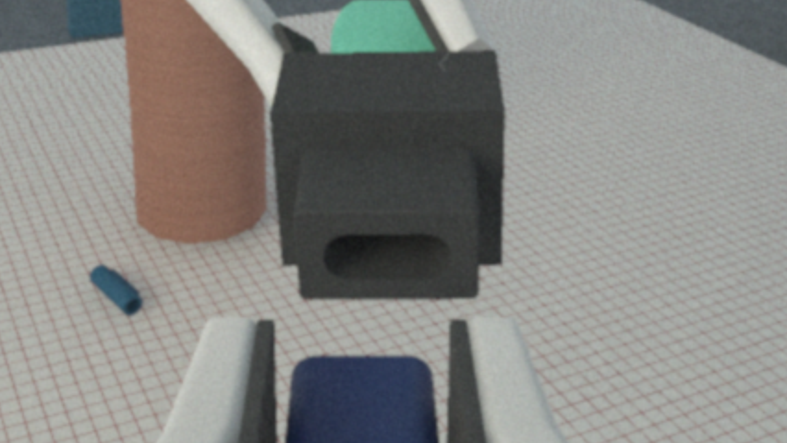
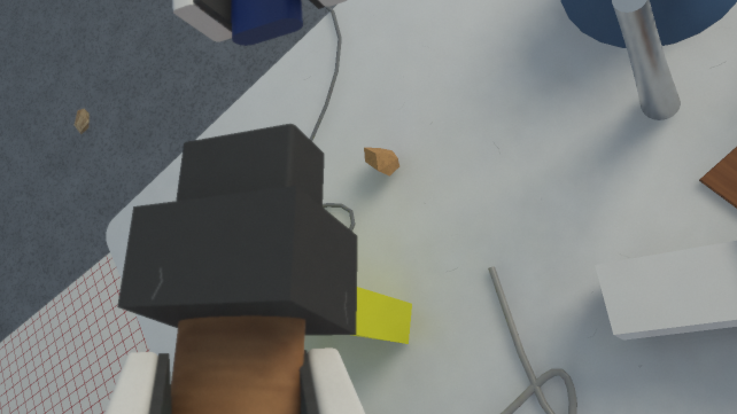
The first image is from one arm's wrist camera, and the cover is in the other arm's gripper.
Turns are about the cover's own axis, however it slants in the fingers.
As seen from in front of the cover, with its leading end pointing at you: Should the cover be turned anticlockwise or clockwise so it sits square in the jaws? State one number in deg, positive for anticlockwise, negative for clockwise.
30
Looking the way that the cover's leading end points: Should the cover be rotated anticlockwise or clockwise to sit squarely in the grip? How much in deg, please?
30° clockwise
